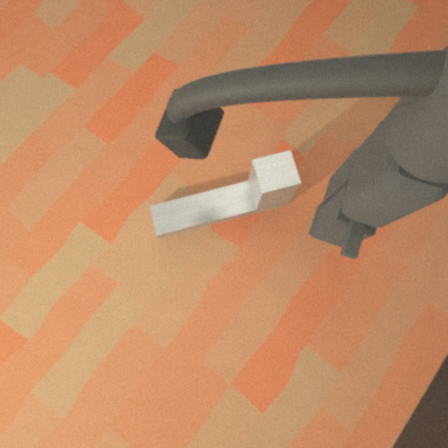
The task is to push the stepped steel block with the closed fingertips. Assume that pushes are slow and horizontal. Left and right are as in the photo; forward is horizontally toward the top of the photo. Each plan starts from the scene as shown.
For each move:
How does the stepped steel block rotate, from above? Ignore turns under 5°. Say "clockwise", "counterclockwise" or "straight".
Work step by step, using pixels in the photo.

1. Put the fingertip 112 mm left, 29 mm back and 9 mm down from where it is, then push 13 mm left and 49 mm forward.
Center of mass: (242, 195)
Path: (197, 257) to (183, 204)
Looking along the push, its line passes 53 mm left of the center of mass.
Pushing on the left turns it clockwise.
Answer: clockwise

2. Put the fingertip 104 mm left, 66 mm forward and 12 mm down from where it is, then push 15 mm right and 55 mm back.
Center of mass: (242, 195)
Path: (207, 159) to (222, 215)
Looking along the push, its line passes 21 mm right of the center of mass.
Pushing on the right turns it counterclockwise.
Answer: counterclockwise

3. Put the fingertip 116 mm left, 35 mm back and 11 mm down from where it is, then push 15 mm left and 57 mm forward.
Center of mass: (242, 195)
Path: (192, 263) to (177, 202)
Looking along the push, its line passes 59 mm left of the center of mass.
Pushing on the left turns it clockwise.
Answer: clockwise
